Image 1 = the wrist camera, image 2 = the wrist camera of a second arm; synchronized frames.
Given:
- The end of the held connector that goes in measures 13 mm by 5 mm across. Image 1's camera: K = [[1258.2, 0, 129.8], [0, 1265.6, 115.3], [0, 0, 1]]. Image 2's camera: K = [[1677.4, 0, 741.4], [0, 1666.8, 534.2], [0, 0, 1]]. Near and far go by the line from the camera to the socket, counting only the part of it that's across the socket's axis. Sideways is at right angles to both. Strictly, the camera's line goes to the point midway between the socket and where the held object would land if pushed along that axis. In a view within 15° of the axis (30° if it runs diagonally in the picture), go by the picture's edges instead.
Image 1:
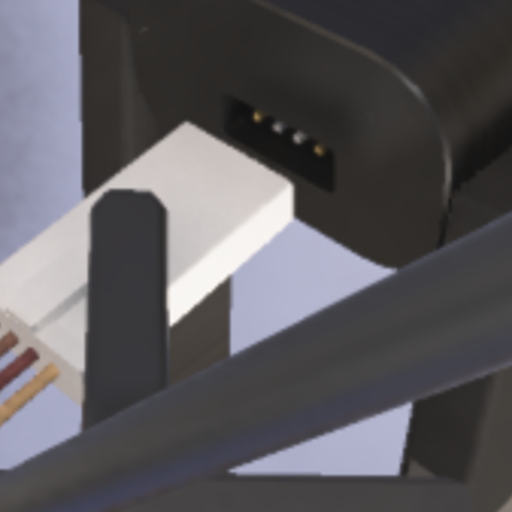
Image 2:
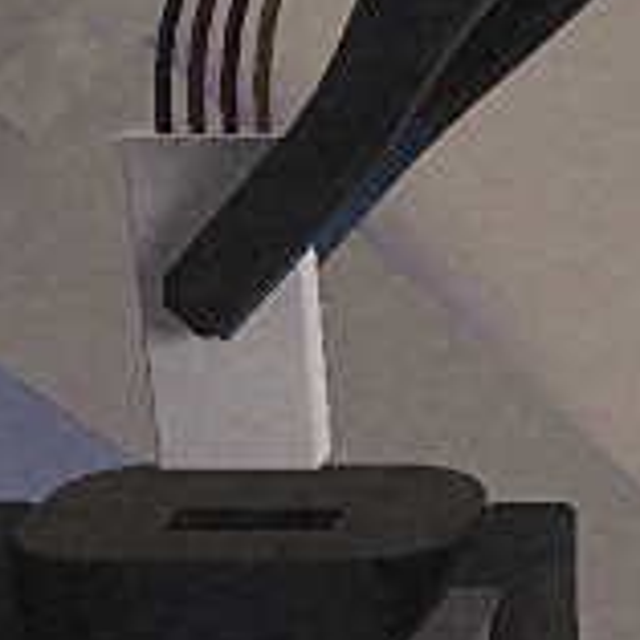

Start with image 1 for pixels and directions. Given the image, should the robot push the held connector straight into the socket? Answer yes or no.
Yes. It's lined up and straight, so guide it straight in.
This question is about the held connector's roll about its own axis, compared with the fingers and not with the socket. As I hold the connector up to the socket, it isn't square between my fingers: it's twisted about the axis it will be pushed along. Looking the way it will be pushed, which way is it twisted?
Counterclockwise
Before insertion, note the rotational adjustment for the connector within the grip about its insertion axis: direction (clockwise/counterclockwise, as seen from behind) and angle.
Clockwise, 10°
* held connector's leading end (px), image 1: (239, 168)
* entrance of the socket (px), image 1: (276, 142)
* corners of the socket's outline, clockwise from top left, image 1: (220, 89), (335, 151), (335, 196), (223, 133)
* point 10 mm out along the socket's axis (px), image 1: (205, 201)
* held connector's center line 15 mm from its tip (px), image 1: (124, 263)
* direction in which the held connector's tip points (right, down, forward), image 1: [0.71, -0.52, 0.48]
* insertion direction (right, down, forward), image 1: [0.70, -0.52, 0.49]
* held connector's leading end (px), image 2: (246, 461)
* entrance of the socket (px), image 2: (253, 519)
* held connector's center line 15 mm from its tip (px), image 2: (228, 281)
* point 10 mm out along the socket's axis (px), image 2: (243, 403)
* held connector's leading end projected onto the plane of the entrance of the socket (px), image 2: (251, 518)
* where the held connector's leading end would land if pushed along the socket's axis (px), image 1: (274, 139)
